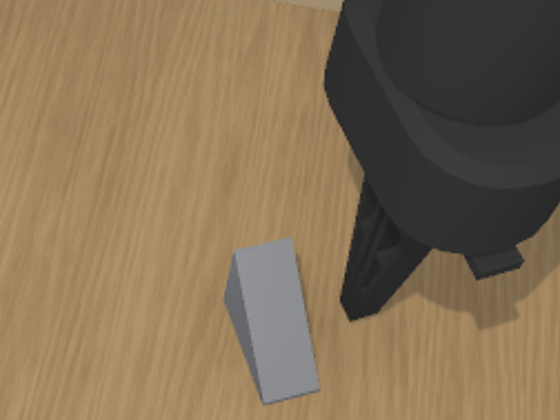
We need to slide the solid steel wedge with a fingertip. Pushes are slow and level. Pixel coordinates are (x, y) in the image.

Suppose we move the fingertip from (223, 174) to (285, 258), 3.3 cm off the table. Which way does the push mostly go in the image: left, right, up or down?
down

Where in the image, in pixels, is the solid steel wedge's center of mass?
(268, 313)

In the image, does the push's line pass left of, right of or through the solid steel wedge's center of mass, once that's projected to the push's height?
Right of it

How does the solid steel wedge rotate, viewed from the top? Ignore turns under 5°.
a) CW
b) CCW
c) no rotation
a
